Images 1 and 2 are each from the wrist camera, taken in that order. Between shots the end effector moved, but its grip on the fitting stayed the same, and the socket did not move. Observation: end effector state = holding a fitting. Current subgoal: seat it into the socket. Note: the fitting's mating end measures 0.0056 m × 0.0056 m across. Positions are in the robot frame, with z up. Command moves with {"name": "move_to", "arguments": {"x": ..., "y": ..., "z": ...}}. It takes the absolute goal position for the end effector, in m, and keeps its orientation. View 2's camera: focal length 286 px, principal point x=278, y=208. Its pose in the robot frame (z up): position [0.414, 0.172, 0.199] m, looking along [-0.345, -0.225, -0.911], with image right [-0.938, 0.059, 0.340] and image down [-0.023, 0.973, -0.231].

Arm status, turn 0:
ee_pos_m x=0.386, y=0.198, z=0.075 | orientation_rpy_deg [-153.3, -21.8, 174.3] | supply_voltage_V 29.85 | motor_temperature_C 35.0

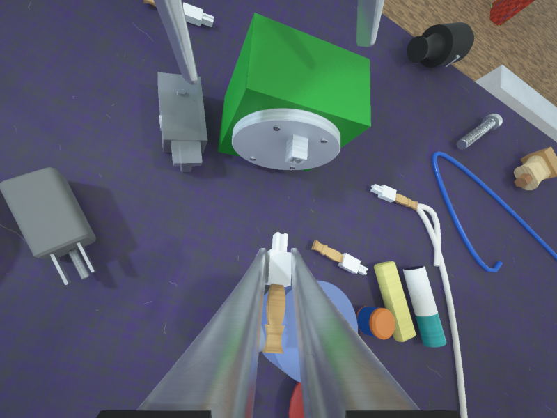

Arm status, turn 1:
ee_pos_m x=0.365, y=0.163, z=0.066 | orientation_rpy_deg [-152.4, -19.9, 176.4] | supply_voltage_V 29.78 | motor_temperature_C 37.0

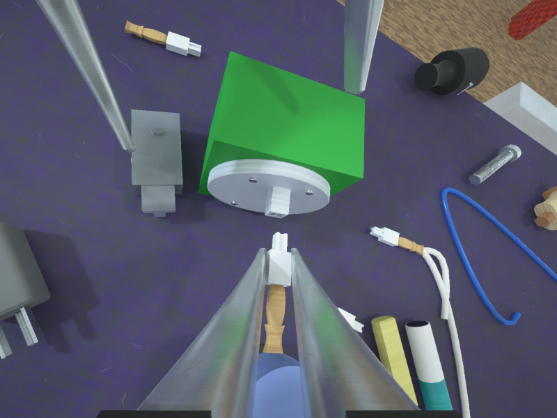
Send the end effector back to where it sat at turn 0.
{"name": "move_to", "arguments": {"x": 0.386, "y": 0.198, "z": 0.075}}
